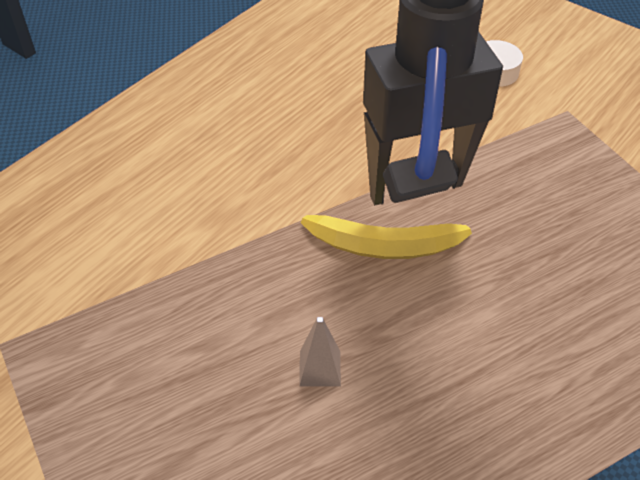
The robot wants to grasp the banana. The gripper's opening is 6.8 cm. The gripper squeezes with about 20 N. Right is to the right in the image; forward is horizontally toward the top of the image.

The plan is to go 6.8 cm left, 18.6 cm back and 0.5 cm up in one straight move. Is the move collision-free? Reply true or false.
false
